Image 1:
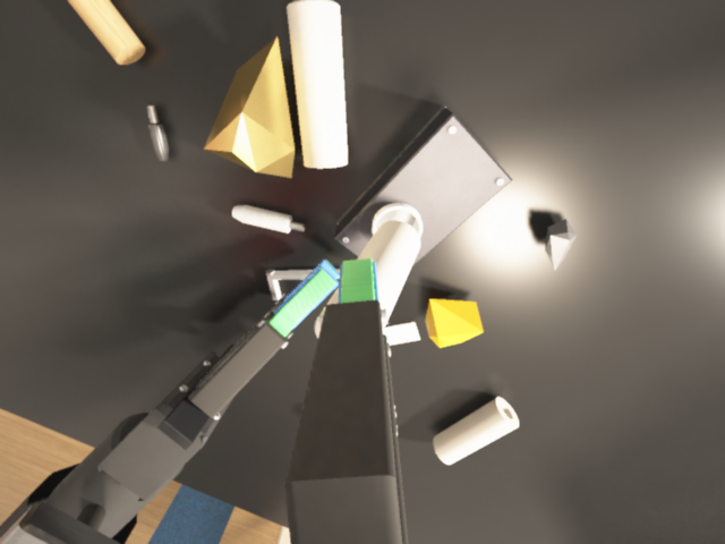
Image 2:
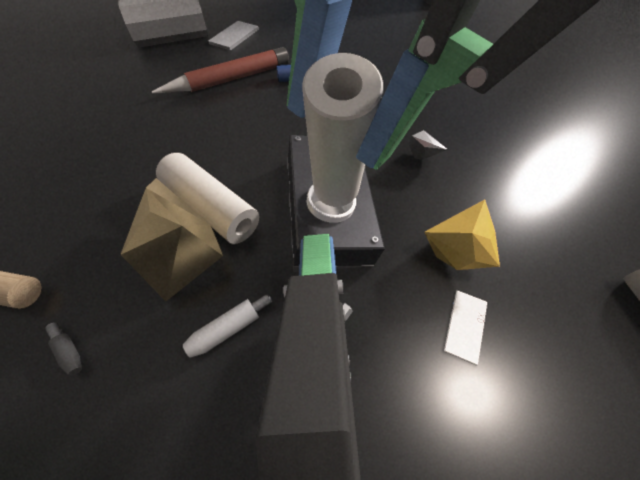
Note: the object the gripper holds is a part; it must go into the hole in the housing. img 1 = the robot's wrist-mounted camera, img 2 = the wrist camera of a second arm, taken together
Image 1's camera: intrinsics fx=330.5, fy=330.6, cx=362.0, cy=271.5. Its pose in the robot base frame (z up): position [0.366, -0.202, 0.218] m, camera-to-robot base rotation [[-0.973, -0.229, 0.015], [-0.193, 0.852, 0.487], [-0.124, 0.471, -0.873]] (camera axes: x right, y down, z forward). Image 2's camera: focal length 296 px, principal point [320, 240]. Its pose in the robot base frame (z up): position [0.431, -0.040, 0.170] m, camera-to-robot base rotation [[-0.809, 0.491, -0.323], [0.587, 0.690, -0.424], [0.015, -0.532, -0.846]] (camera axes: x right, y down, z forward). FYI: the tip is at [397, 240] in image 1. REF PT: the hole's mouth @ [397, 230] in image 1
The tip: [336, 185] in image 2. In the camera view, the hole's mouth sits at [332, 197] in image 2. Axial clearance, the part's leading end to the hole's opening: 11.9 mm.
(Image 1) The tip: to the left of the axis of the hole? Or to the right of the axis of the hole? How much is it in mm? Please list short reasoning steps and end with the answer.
Tip at [397, 240], hole at [397, 230]
Gap along the axis ≈ 11.9 mm
Pushed straight in, it lands at [396, 231]
Its miss has a component of 1.5 px to the left
Scale that way ≈ 1.68 px/mm
Offset = 1.5 / 1.68 = 0.9 mm
=> left, 0.9 mm
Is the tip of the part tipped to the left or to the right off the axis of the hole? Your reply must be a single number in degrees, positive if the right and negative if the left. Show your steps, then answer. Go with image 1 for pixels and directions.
Tip at [397, 240]
30 mm back along its center line: [380, 271]
If it were straight, that would be at [401, 269]
The difference has a component of 21.5 px to the left
At about 2.0 px/mm, that's 21.5 / 2.0 = 10.8 mm
Its rear end leans asin(10.8 / 30) = 21° that way, so its tip points to the right
=> 21
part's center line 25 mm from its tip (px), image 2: [337, 163]
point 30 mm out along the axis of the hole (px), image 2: [342, 160]
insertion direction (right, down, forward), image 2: [-0.16, 0.54, 0.83]
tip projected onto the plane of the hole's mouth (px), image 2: [332, 198]
